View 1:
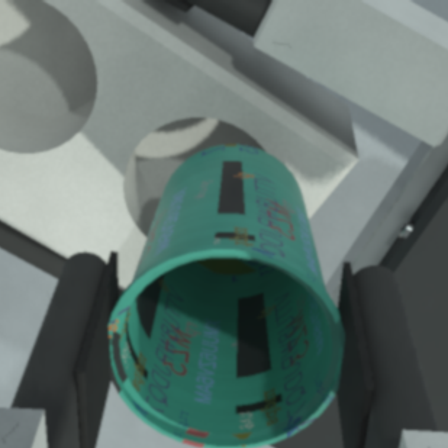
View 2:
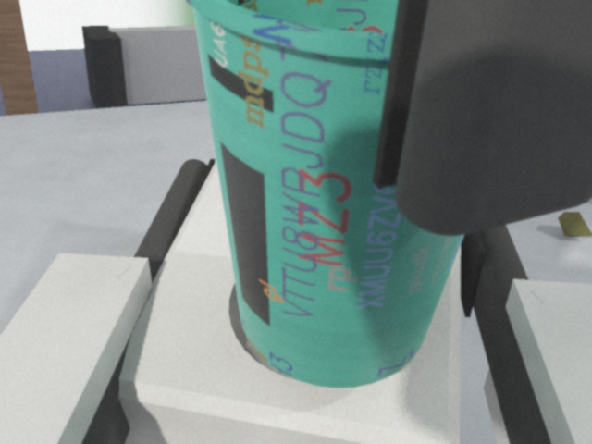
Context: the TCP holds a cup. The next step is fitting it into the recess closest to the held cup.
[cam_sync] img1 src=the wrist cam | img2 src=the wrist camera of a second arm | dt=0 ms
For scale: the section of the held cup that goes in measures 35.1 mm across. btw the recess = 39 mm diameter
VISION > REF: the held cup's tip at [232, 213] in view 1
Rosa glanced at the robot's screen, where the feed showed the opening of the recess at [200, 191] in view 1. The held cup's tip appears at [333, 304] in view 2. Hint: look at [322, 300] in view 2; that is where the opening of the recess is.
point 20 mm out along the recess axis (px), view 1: [194, 229]
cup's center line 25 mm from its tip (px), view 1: [229, 261]
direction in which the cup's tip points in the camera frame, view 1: [0.07, -0.54, 0.84]
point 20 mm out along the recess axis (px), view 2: [323, 231]
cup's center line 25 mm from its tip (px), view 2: [344, 203]
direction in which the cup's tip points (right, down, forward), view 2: [-0.03, 0.75, 0.67]
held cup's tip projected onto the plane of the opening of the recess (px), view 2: [332, 333]
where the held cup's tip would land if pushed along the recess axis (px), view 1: [233, 197]
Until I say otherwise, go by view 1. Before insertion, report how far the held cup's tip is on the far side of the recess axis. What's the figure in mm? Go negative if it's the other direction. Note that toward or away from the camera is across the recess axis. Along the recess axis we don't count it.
1
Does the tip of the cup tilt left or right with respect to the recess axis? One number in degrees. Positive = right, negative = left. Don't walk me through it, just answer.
-1
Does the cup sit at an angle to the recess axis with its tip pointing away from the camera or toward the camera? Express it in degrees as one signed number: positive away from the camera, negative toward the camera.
3
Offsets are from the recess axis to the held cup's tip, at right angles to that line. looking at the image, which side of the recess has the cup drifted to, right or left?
right
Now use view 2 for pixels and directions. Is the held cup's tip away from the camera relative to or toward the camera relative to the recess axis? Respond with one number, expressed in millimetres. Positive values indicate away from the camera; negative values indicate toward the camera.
-8
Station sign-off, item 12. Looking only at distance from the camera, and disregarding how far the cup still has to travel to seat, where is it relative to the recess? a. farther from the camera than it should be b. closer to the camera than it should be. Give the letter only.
b
